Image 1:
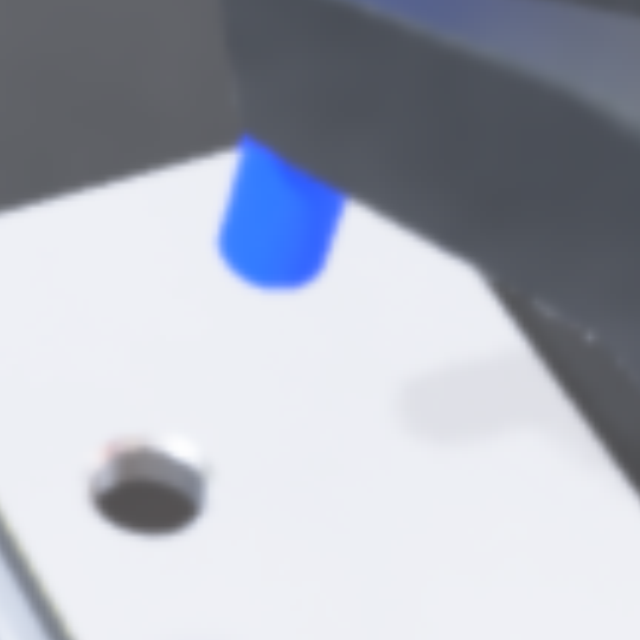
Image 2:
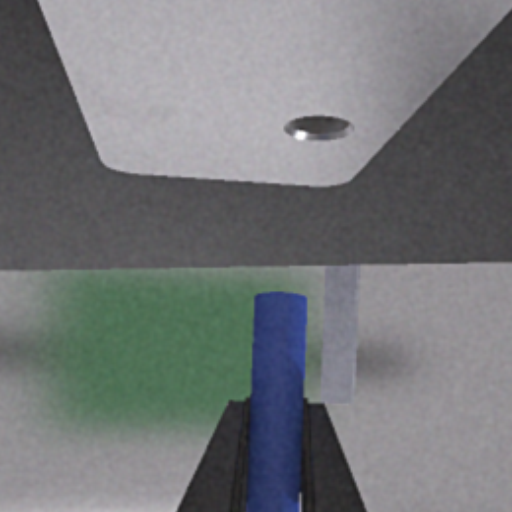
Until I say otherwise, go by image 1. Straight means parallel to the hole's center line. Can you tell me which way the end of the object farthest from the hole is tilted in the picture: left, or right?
Right
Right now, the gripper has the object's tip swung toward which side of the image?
Left
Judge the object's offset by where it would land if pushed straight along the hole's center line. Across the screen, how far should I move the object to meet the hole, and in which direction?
7.9 mm to the left
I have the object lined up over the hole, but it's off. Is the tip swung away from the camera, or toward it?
Away from the camera.
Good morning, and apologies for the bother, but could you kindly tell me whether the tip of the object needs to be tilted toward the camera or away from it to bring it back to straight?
Toward
